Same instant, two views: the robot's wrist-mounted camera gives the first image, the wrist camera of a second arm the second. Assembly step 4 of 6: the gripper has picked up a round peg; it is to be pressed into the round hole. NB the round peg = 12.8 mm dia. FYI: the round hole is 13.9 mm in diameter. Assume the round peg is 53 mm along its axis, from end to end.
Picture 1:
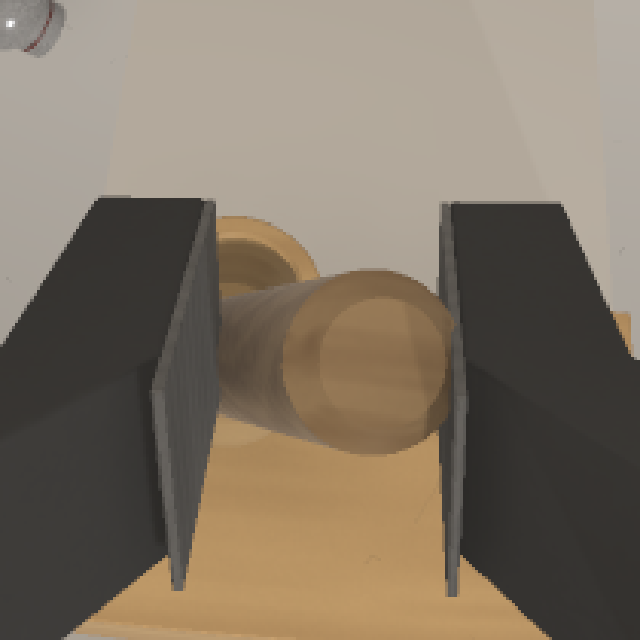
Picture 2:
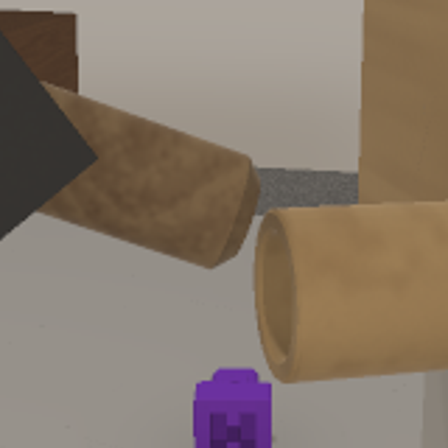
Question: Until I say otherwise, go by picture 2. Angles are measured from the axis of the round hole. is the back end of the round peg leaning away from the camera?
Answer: yes
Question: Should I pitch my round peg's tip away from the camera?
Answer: Yes.
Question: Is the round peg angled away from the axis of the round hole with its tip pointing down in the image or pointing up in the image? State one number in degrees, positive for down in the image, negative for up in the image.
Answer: 21.7
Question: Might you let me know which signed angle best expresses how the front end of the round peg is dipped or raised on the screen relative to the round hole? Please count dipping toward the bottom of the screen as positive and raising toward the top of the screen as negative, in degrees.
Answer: +21.7°
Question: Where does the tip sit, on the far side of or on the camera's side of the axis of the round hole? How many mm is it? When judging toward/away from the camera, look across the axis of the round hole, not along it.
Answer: 2 mm to the camera's side
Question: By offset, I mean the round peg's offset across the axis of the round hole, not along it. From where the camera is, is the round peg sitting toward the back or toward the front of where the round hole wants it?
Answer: front
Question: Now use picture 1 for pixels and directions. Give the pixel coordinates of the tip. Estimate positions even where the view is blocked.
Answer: (236, 356)
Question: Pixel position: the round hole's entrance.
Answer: (237, 292)
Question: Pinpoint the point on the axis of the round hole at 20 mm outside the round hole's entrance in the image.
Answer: (250, 210)
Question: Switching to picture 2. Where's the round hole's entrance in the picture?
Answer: (274, 296)
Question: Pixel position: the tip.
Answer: (246, 218)
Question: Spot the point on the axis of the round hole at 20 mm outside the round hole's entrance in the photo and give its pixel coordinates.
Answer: (88, 308)
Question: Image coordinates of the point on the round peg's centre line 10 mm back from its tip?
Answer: (156, 187)
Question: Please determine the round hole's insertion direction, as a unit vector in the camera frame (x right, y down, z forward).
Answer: [0.94, -0.07, 0.32]
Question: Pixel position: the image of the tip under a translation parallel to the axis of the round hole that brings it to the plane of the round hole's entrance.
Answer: (274, 217)
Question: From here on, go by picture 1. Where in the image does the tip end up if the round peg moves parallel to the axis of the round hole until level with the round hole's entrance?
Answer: (234, 366)
